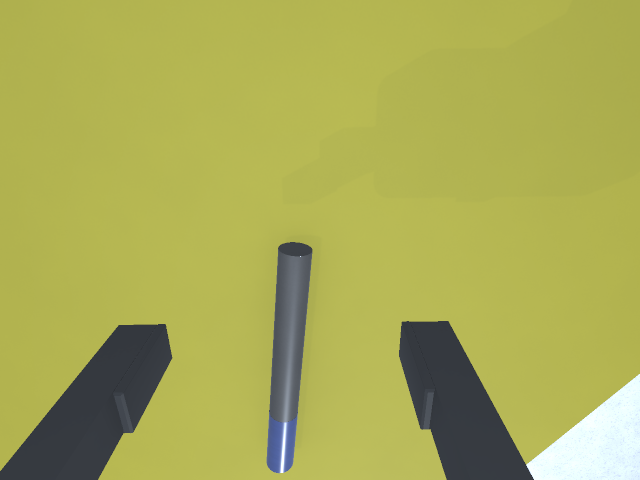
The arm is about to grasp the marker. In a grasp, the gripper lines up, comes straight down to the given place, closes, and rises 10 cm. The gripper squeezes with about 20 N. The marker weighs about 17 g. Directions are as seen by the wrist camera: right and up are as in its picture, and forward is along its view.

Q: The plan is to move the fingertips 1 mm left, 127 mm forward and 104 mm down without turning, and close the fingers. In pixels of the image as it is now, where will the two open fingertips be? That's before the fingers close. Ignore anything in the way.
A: [249, 457] and [354, 455]

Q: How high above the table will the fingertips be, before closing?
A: 6 mm

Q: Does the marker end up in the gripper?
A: Yes
